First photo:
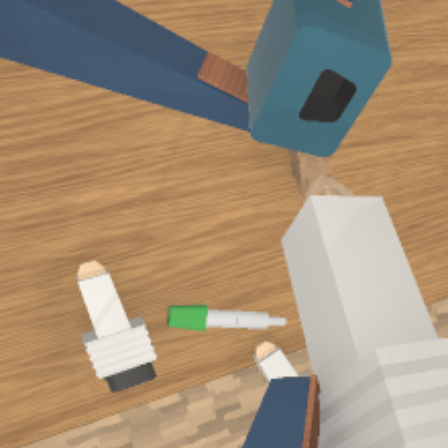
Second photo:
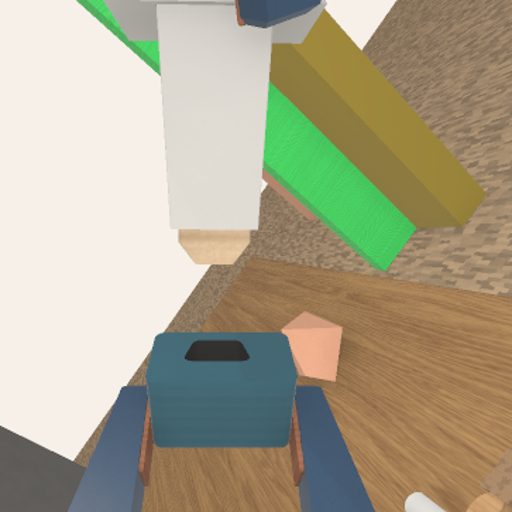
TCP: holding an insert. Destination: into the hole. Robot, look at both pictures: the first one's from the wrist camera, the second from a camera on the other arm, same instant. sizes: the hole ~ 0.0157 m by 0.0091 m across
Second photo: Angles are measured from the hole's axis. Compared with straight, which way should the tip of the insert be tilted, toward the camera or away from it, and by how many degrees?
Away from the camera, 11°

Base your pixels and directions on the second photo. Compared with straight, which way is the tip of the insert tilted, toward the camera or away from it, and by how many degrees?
Toward the camera, 11°

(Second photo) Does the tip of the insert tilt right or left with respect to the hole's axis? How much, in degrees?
Left, 1°

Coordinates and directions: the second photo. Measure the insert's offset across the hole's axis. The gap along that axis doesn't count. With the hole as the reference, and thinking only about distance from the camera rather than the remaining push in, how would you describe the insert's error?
Closer to the camera than the target

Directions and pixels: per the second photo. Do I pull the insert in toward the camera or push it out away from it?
Push it out away from the camera, 4.5 mm.
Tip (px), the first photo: (320, 186)
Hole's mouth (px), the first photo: (328, 99)
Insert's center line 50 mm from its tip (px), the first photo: (396, 426)
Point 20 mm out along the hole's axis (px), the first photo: (338, 173)
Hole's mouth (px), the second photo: (217, 350)
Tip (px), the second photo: (214, 262)
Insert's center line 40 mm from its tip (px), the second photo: (215, 26)
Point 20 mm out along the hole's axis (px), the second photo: (216, 275)
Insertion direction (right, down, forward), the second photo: [0.00, 0.84, 0.54]
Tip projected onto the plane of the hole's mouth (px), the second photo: (215, 361)
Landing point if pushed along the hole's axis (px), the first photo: (310, 92)
